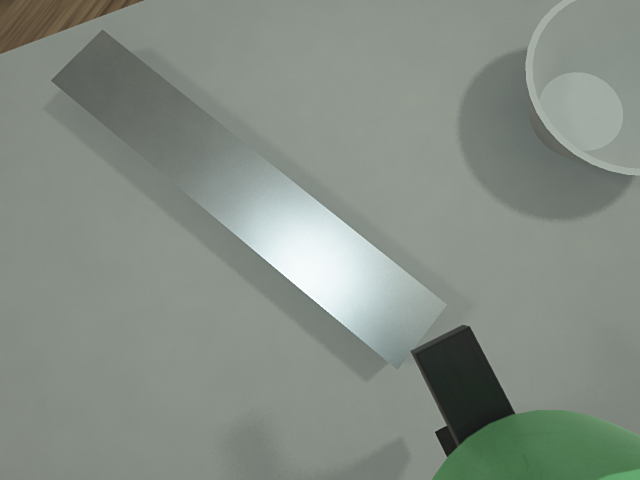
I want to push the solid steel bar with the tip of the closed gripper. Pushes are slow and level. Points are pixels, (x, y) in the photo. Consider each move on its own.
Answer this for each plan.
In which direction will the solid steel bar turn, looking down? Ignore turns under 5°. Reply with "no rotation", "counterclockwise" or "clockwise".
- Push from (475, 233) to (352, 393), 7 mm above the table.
clockwise
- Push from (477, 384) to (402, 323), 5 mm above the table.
no rotation
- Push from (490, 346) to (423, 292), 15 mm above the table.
no rotation
